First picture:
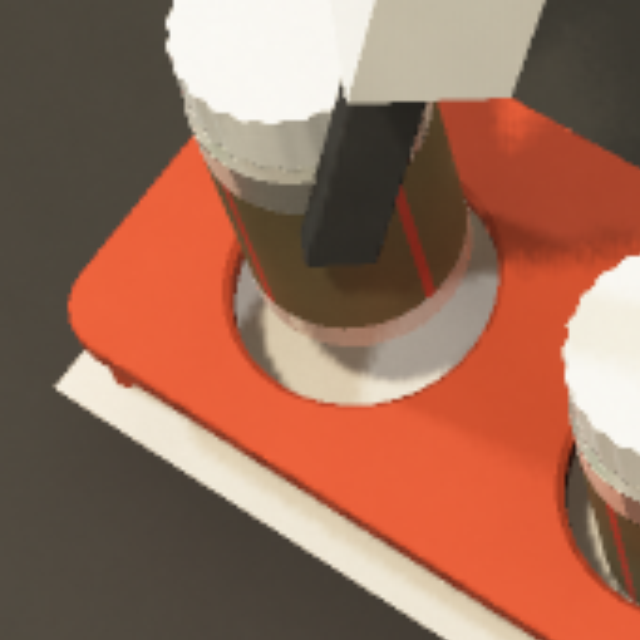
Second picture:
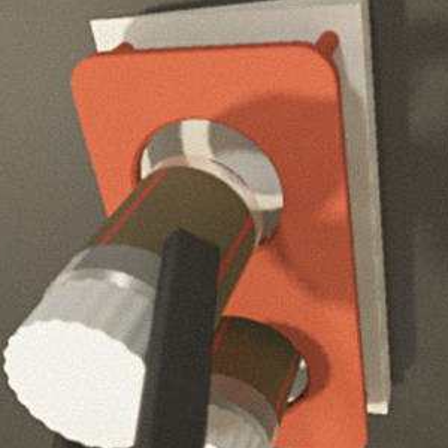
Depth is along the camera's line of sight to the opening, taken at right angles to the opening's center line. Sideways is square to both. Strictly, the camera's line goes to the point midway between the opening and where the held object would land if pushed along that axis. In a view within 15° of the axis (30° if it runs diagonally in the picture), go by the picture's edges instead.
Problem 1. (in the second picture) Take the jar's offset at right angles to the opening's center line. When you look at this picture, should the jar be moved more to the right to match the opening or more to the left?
left
